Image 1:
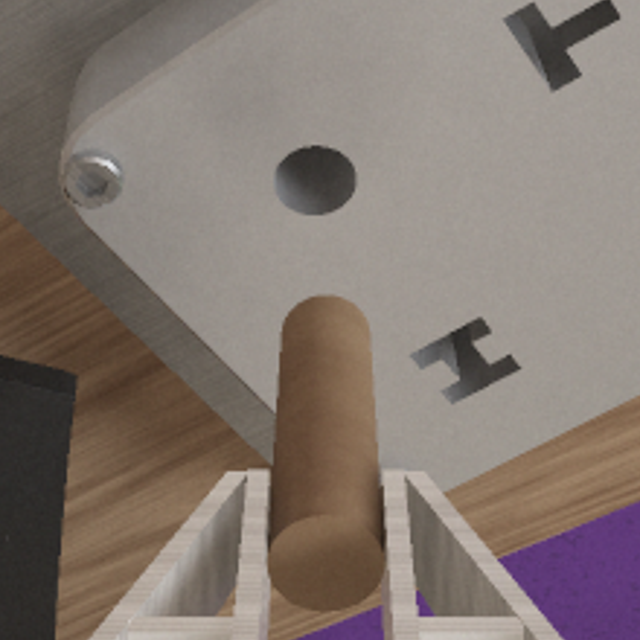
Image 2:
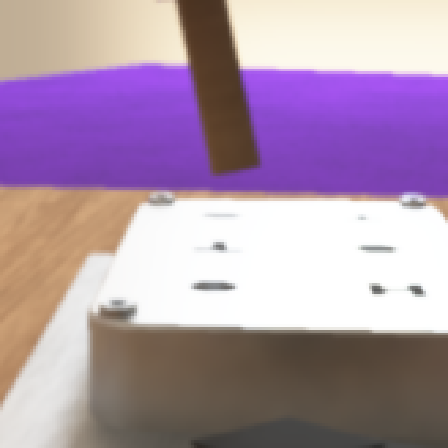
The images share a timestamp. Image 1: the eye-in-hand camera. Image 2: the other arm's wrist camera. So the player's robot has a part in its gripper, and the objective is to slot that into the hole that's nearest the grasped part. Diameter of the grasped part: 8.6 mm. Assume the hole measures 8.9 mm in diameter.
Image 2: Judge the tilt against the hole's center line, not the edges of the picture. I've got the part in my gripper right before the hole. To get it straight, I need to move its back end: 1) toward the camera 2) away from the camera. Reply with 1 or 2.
1

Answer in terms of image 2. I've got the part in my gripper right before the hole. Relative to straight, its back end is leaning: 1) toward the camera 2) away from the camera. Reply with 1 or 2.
2

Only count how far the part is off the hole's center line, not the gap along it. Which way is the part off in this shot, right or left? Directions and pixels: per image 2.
It's off to the right.

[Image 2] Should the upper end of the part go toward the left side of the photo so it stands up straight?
No

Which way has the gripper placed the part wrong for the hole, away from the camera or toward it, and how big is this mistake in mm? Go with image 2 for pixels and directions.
Toward the camera, 2.4 mm.

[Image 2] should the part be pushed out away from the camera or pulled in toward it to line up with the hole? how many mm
pushed out away from the camera, 2.4 mm
